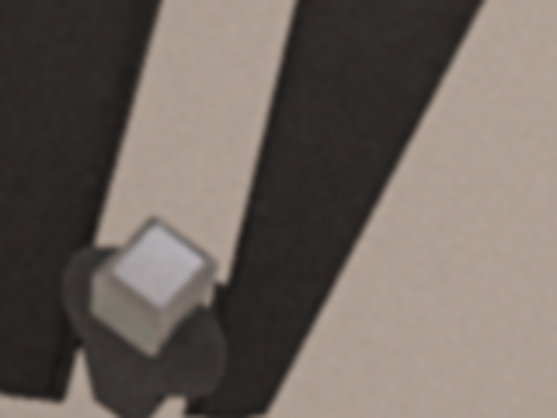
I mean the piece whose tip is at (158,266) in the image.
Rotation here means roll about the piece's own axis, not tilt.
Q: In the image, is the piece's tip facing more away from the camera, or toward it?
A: toward
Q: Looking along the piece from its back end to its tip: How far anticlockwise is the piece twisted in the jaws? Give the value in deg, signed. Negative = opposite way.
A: 28
